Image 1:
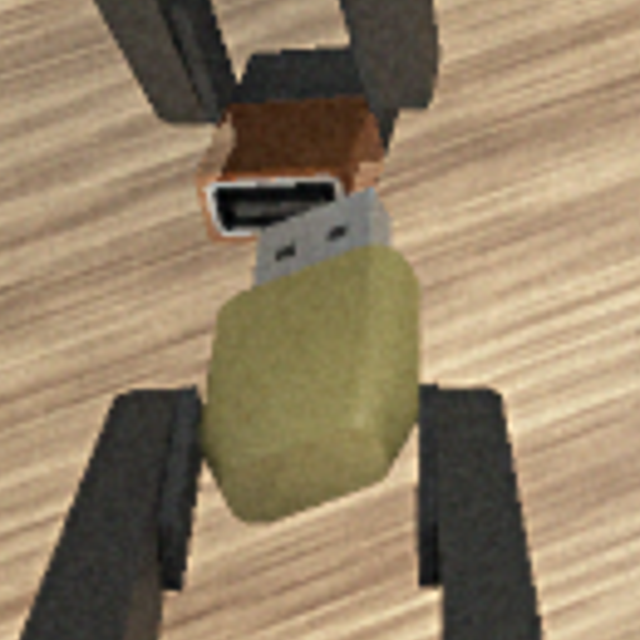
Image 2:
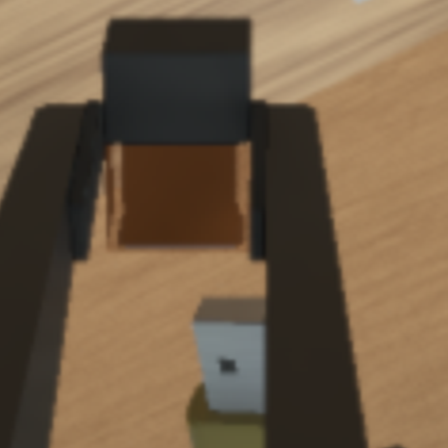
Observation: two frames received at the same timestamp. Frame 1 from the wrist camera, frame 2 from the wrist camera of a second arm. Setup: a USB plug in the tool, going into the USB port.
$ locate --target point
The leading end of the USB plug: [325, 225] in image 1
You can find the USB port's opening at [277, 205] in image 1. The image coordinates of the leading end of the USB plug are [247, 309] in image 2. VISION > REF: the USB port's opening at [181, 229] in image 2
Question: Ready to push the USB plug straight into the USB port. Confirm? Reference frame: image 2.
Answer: Not yet. Swing the USB plug's tail end 9° to the left, pivoting on its tip. Roll it 15° clockwise, as seen from its tail end. Shift the USB plug 7.2 mm to the left and 3.3 mm away from the viewer. Then guide it straight in.
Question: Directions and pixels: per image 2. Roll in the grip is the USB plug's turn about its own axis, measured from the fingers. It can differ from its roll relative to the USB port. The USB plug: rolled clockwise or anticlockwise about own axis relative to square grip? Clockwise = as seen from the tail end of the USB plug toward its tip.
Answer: Anticlockwise
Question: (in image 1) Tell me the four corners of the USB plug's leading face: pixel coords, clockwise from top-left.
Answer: [258, 229], [372, 184], [393, 220], [279, 264]
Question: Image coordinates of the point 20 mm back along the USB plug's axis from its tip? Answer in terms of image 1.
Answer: [314, 359]
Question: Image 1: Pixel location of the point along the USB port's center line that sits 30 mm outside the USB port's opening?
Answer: [197, 408]
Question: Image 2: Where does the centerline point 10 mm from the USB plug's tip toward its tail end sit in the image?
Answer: [261, 385]
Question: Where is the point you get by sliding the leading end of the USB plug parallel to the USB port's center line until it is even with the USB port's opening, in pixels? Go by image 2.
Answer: [246, 245]
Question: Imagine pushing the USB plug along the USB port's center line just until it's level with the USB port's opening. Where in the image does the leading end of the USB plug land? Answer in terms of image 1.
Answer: [342, 176]
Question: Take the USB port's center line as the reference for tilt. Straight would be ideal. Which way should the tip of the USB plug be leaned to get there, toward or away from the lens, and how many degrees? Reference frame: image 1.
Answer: Toward the lens, 4°
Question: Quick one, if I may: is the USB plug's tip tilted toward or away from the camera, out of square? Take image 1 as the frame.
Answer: Away
